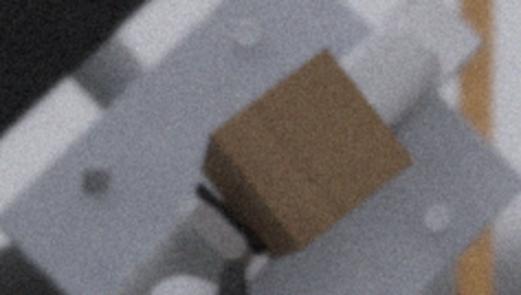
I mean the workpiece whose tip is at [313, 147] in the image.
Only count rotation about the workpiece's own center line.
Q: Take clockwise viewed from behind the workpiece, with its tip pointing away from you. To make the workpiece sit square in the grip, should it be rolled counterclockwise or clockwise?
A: clockwise
